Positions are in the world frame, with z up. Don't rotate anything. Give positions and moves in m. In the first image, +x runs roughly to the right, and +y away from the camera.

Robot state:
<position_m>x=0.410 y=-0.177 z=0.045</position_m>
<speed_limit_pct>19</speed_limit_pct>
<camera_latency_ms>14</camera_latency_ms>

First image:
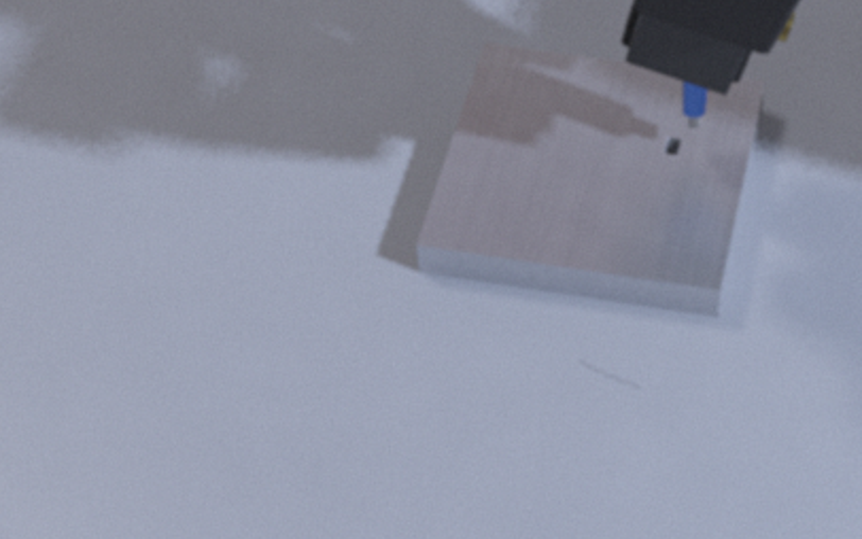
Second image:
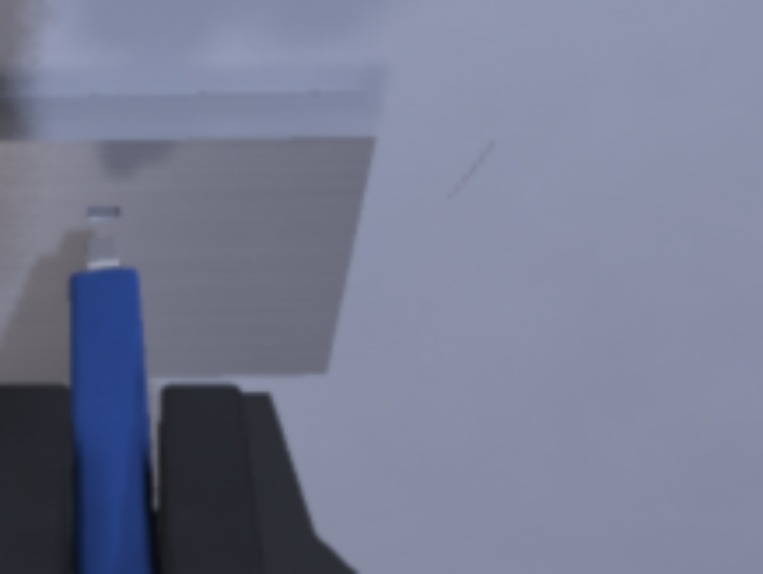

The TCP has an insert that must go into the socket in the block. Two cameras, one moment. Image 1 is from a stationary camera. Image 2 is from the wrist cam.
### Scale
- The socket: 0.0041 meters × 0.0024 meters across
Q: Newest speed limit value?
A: 19%

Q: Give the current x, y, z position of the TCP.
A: x=0.410 y=-0.177 z=0.045

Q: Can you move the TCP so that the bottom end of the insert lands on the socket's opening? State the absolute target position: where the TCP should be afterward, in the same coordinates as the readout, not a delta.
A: x=0.406 y=-0.177 z=0.039
